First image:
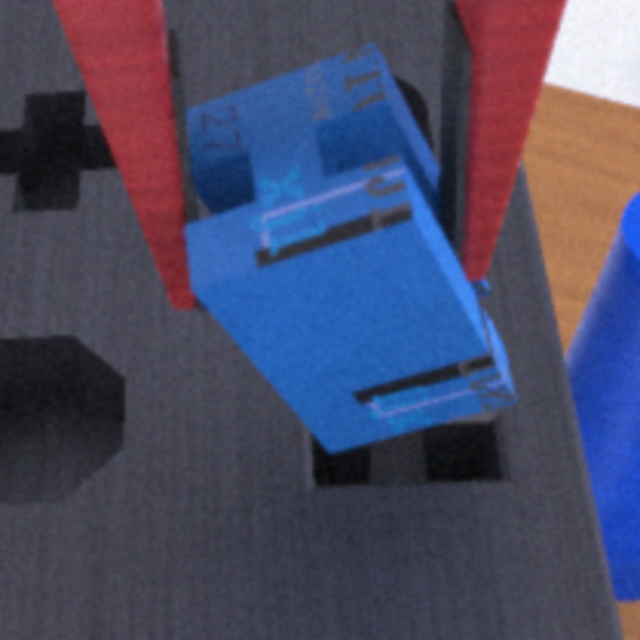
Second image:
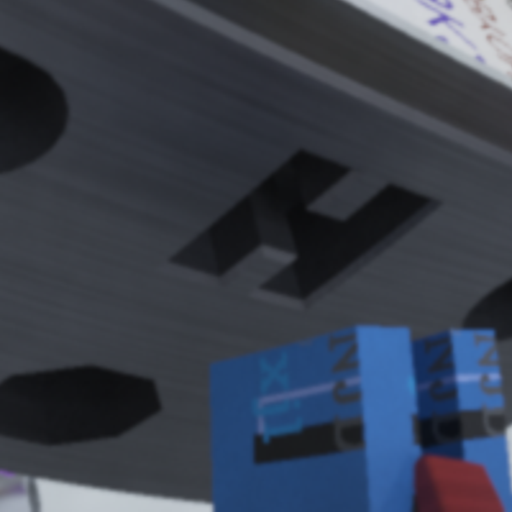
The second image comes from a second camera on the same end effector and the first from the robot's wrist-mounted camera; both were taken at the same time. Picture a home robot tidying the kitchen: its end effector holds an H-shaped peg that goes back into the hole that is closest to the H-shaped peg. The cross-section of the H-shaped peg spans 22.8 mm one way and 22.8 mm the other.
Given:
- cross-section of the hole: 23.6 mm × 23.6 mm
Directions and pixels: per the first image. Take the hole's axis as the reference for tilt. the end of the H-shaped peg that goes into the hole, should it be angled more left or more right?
left
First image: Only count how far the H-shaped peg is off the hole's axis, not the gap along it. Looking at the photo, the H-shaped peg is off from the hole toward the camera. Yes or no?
Yes
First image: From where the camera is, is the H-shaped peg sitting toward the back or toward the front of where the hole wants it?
front
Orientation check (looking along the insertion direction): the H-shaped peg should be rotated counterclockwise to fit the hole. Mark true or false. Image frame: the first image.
False
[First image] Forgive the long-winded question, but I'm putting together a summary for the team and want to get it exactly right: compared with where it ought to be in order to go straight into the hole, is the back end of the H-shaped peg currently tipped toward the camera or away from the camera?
Toward
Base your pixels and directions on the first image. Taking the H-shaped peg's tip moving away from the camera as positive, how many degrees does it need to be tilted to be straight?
-9°
